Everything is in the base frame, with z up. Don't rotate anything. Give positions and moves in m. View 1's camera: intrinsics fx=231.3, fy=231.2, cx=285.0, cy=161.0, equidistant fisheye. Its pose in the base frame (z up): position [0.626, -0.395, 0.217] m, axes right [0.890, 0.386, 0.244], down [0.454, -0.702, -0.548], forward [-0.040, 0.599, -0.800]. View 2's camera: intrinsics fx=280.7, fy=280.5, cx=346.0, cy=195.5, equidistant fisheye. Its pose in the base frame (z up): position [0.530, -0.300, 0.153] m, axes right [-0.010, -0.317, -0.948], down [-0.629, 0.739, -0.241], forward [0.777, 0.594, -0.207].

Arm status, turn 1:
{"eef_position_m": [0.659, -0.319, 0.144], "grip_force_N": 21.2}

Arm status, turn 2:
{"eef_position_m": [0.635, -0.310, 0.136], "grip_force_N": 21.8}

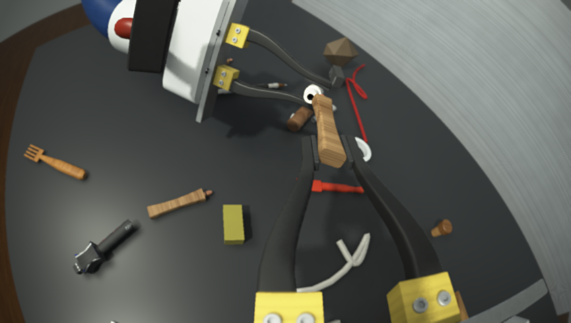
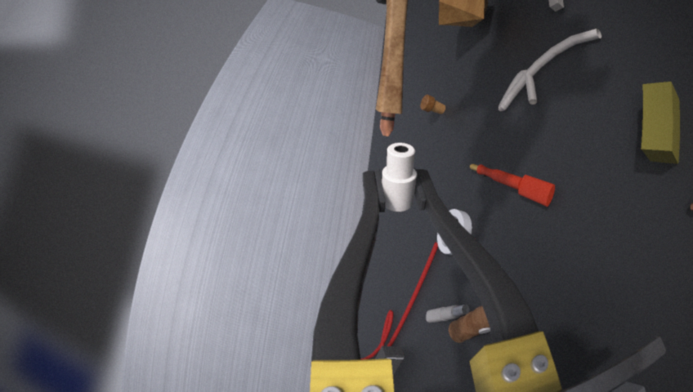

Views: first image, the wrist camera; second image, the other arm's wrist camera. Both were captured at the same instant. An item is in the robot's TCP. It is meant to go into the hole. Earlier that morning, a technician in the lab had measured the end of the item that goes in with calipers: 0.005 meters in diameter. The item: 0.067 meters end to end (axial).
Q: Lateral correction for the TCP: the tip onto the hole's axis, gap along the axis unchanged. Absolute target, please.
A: [0.629, -0.312, 0.132]
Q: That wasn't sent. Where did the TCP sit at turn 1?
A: [0.659, -0.319, 0.144]
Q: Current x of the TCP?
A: 0.635 m
